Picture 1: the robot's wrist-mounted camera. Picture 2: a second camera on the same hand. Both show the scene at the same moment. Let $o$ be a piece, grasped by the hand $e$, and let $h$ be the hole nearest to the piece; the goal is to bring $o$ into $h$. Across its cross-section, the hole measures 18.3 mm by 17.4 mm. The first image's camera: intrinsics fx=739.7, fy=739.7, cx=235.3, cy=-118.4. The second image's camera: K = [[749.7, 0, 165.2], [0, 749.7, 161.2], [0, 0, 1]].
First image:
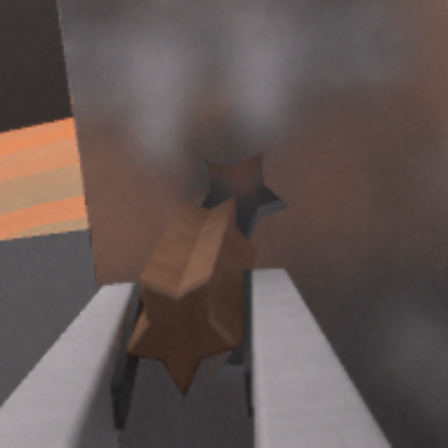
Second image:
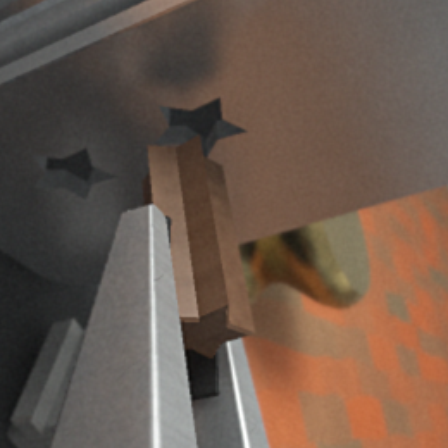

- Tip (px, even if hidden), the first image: (212, 235)
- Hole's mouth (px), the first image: (238, 197)
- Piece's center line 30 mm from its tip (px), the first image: (185, 314)
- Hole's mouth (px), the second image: (197, 128)
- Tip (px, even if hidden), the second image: (179, 162)
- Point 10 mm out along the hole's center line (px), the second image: (198, 171)
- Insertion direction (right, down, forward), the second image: [0.01, -0.80, 0.60]
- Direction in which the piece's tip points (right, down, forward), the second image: [-0.09, -0.71, 0.70]
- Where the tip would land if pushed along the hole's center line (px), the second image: (179, 116)
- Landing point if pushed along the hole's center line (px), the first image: (214, 208)

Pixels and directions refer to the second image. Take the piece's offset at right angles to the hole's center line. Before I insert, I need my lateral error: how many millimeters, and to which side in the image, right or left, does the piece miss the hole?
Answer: 3.3 mm, left

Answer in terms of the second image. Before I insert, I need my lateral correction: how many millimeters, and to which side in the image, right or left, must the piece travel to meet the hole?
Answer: 3.3 mm, right

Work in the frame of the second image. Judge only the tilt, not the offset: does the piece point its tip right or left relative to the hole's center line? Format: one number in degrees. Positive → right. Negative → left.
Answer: -6

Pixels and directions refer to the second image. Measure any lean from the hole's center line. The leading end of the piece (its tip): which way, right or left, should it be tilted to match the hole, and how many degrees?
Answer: Right, 6°

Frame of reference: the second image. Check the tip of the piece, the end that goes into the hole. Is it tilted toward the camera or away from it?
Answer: Away from it

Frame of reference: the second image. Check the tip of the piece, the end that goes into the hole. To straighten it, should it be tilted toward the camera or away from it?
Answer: Toward the camera

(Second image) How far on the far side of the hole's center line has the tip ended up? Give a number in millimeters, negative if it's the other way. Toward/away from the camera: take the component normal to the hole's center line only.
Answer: -3.4

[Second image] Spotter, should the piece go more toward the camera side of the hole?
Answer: No

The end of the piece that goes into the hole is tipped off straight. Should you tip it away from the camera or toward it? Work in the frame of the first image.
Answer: toward

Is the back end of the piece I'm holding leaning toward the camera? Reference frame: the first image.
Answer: Yes.
